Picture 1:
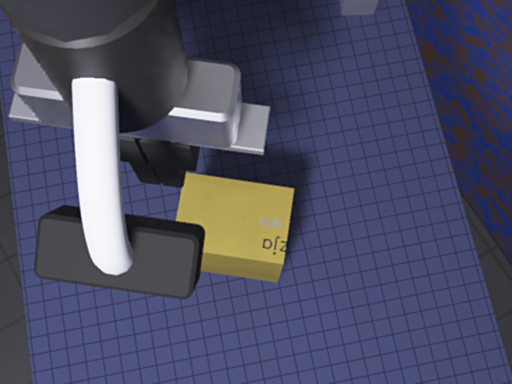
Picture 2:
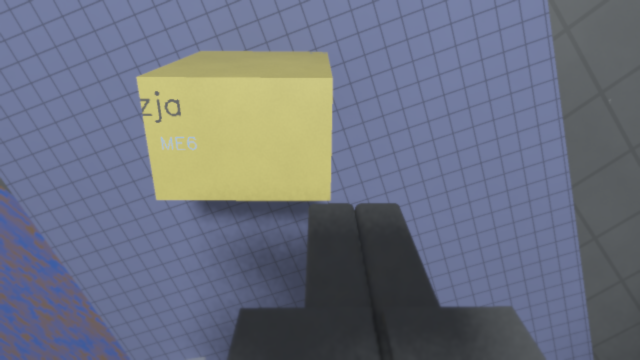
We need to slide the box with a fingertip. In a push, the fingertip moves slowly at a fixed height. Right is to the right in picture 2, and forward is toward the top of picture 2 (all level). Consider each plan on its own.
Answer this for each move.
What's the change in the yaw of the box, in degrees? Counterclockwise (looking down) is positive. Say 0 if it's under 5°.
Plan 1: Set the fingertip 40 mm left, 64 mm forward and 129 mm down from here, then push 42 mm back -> 0
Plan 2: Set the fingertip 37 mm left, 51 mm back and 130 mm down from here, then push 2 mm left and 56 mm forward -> 0
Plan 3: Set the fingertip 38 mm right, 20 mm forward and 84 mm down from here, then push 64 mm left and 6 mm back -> 0
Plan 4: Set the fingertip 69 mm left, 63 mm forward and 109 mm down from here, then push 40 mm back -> 14
